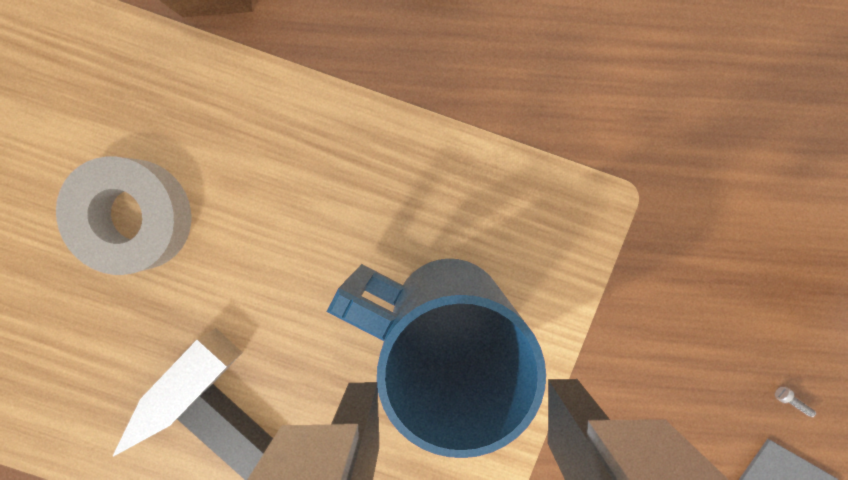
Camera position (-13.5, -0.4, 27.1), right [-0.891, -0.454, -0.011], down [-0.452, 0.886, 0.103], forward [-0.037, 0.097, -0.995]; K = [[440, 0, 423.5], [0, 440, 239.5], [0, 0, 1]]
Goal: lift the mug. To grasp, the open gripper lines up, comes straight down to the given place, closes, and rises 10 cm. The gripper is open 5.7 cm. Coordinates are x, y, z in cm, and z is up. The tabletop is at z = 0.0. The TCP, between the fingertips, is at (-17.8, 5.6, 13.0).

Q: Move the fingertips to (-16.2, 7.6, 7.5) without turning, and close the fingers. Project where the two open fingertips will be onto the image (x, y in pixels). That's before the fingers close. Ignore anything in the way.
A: (340, 377) and (462, 375)

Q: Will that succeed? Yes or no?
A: Yes
